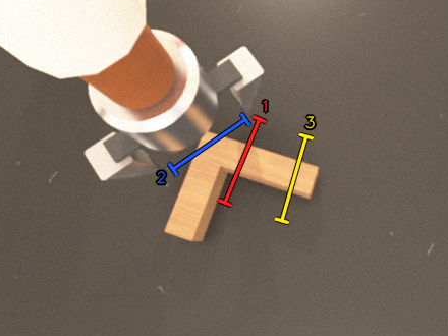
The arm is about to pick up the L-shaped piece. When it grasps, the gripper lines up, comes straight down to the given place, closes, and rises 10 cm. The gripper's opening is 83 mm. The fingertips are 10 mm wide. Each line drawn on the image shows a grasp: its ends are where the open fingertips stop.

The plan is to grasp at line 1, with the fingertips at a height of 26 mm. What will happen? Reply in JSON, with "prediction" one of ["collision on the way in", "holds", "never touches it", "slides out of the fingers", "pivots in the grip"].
{"prediction": "holds"}
